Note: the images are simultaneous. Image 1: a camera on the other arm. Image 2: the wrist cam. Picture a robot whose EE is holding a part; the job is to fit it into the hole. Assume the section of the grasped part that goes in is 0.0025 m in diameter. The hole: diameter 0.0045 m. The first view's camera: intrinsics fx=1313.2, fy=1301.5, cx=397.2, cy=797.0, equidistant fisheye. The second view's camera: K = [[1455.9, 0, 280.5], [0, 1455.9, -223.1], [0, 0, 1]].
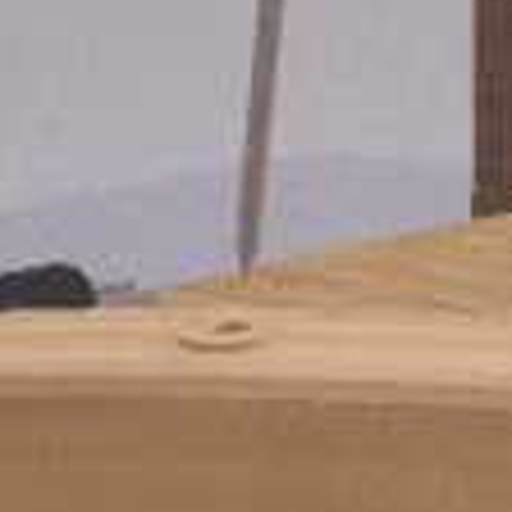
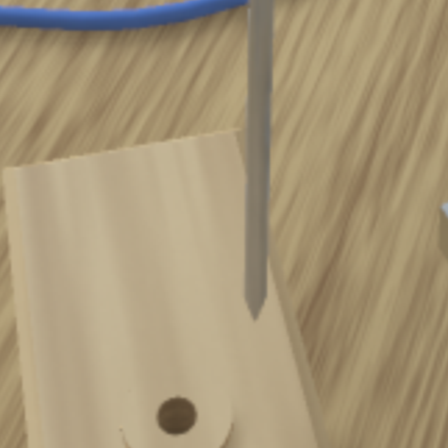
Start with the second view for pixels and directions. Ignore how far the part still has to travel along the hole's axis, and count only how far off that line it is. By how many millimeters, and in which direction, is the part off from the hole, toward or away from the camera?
6.3 mm away from the camera

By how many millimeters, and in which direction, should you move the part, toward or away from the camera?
6.3 mm toward the camera

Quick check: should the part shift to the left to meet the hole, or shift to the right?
It should shift to the left.

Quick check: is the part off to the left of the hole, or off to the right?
It's off to the right.

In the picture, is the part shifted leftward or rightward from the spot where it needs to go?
It's shifted rightward.

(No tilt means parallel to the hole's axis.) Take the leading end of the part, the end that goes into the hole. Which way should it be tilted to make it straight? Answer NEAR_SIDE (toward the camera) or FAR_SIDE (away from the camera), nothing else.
FAR_SIDE

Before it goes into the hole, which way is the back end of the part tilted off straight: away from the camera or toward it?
The back end is tilted 8° away from the camera.
